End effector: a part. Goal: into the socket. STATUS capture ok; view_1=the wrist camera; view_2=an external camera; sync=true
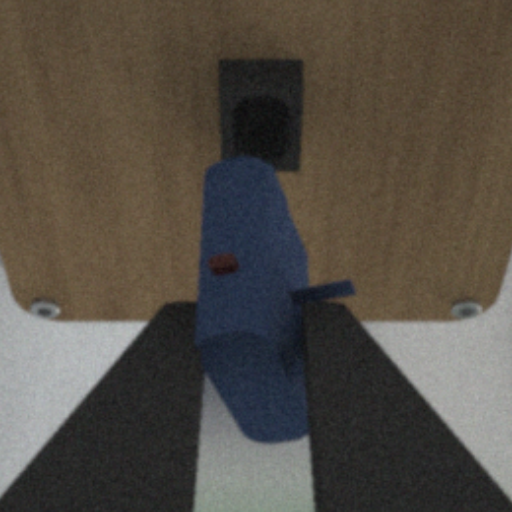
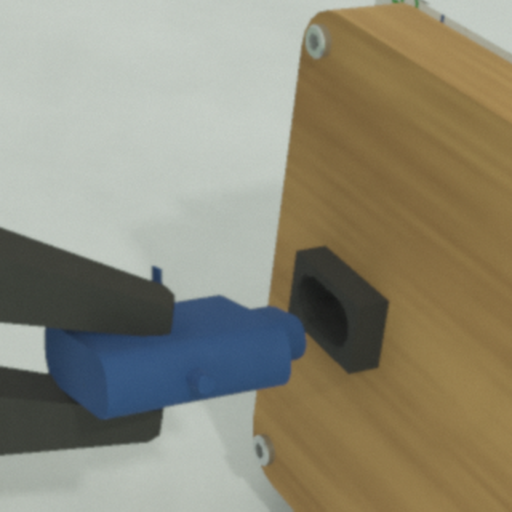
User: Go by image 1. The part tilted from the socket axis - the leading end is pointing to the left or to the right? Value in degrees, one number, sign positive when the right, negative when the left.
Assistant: +0.6

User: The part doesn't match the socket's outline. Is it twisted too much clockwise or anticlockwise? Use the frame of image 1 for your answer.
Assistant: anticlockwise

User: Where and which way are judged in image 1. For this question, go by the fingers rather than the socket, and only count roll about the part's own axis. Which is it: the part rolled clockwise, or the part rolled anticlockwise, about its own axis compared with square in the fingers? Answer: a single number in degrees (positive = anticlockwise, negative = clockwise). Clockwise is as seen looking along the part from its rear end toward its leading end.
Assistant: +17.3

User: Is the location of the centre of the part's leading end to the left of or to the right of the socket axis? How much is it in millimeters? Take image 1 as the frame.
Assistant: 0 mm

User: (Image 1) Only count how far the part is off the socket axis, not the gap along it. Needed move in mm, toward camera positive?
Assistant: 3 mm

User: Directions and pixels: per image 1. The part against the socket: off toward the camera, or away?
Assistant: away

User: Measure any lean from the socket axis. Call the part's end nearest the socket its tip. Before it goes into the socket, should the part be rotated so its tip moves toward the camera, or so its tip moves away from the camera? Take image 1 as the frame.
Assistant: It should be rotated so its tip moves toward the camera.

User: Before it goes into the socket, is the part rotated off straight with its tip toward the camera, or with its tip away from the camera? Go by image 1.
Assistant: It's rotated with its tip away from the camera.
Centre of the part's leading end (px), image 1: (258, 187)
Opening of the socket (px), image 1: (260, 131)
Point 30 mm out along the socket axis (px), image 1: (261, 309)
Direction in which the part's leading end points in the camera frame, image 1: [0.01, -0.76, 0.64]
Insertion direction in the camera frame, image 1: [0.00, -0.79, 0.61]
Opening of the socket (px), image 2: (321, 311)
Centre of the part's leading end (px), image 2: (286, 331)
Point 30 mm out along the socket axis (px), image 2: (141, 345)
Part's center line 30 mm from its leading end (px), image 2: (95, 365)
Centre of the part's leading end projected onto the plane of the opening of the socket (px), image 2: (331, 322)
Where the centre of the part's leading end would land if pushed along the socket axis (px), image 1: (258, 145)
